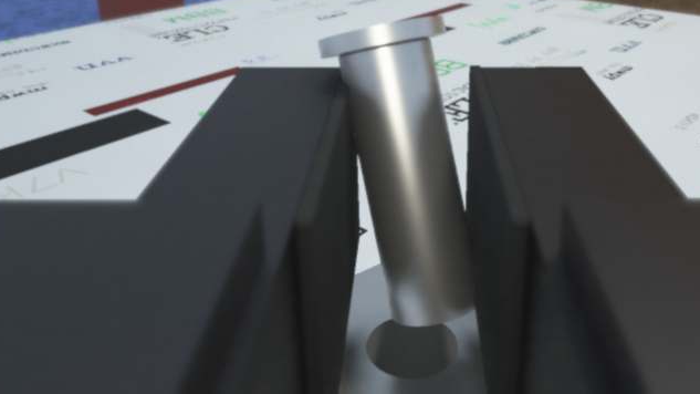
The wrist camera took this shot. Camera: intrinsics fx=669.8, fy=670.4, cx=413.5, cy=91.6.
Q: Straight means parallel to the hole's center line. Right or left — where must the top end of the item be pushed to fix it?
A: It must be pushed to the right.
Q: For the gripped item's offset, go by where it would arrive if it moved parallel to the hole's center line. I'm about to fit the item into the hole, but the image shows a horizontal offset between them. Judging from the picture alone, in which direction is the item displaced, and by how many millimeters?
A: Right, 3 mm.
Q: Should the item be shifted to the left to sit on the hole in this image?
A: Yes
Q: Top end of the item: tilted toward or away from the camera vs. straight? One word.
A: away
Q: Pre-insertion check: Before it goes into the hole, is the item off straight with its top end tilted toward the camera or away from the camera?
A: Its top end is tilted 17° away from the camera.
